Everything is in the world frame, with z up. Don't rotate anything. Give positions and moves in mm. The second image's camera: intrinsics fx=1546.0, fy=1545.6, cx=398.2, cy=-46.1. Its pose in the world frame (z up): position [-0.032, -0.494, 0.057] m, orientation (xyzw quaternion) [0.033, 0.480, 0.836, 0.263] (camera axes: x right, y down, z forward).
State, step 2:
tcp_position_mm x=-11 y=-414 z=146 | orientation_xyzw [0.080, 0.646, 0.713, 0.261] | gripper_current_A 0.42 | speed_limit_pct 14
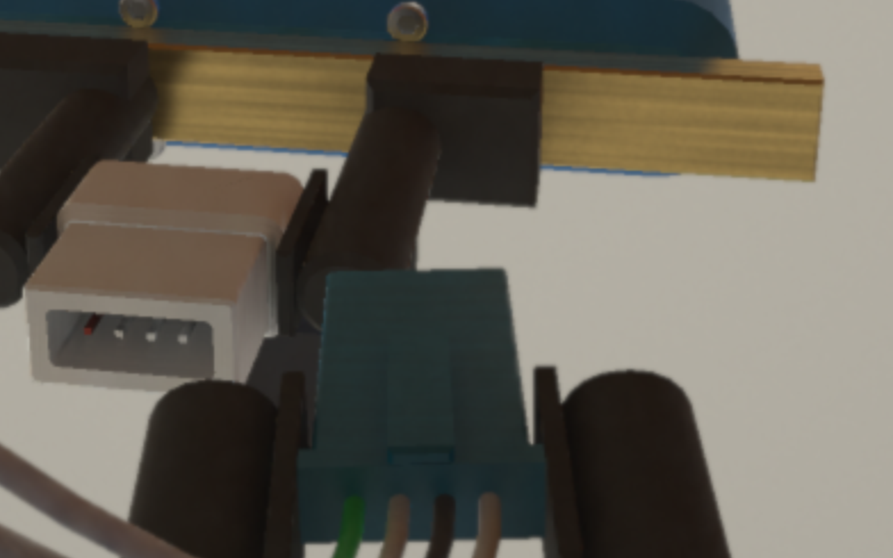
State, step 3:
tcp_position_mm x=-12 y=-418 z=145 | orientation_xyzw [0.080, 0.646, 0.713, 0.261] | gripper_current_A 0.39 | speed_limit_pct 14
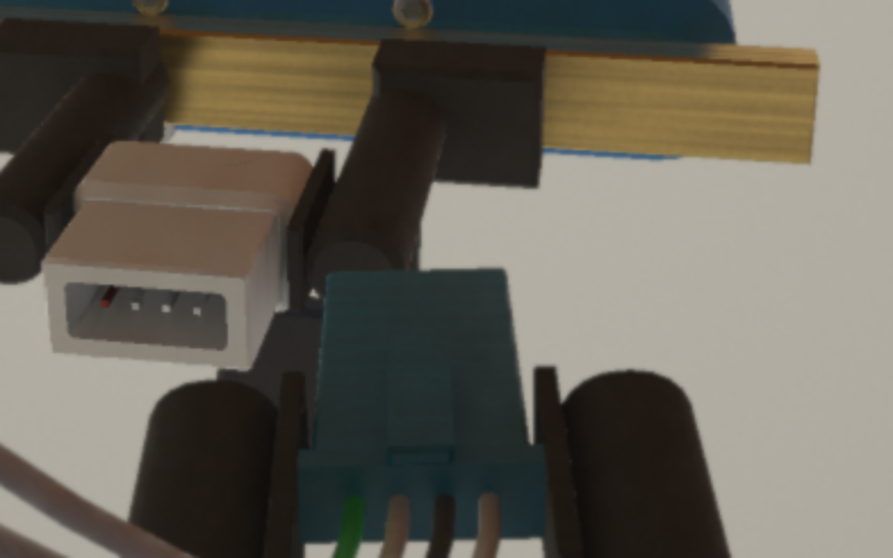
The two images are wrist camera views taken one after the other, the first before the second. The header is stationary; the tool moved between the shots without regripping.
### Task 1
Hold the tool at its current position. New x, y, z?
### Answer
x=-12 y=-418 z=145
